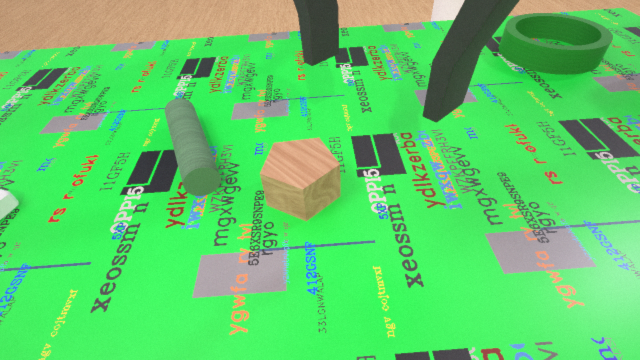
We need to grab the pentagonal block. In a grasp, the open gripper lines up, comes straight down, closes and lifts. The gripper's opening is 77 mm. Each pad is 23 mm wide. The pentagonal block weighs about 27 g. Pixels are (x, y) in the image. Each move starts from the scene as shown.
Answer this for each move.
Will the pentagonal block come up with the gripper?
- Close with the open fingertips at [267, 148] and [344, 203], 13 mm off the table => Yes.
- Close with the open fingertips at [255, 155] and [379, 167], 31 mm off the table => No.
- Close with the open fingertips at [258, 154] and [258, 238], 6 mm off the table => No.
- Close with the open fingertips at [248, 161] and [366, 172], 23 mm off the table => Yes.
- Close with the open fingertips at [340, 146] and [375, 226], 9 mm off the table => No.
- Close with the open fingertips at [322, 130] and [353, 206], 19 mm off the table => Yes.
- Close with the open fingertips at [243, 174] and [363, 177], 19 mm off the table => Yes.
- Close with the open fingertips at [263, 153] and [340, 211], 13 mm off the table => Yes.
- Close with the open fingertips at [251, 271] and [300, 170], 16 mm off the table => No.
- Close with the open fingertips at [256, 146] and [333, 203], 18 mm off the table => Yes.
